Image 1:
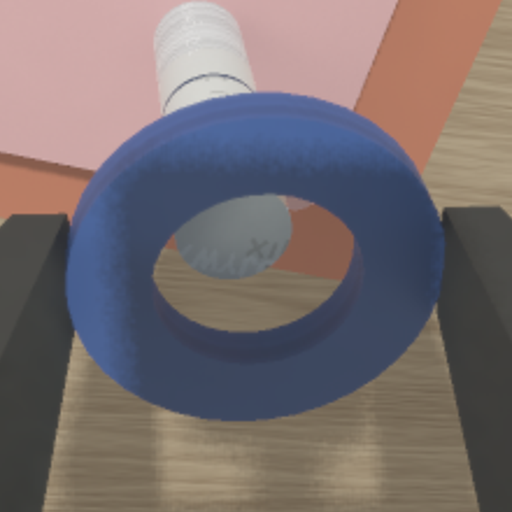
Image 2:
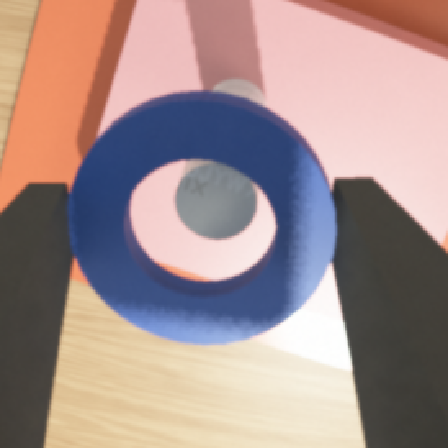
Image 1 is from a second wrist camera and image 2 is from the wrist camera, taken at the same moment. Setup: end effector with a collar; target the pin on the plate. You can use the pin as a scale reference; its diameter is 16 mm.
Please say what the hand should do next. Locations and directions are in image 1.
It's lined up and straight, so guide it straight on.
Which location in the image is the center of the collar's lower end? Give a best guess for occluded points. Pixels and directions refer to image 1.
[252, 253]
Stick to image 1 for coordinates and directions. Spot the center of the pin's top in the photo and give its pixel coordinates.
[233, 232]
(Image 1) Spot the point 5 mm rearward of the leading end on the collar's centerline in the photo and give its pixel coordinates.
[257, 276]
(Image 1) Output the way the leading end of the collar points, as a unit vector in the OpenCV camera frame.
[-0.11, -0.54, 0.83]
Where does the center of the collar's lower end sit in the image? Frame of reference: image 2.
[203, 216]
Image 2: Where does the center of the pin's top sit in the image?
[215, 202]
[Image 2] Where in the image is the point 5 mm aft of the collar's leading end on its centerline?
[200, 228]
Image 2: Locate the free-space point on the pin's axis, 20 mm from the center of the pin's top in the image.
[205, 251]
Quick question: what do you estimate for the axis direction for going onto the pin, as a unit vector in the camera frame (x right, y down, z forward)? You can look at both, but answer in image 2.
[0.13, -0.36, 0.92]
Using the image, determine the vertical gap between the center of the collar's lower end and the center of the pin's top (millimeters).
5.5 mm
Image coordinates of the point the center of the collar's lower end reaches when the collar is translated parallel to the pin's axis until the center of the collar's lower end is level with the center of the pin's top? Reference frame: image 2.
[206, 204]
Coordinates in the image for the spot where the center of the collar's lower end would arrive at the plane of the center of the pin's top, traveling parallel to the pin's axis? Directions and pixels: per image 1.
[247, 229]
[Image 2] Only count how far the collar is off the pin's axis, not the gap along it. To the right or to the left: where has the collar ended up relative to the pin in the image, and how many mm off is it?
To the left, 1.8 mm
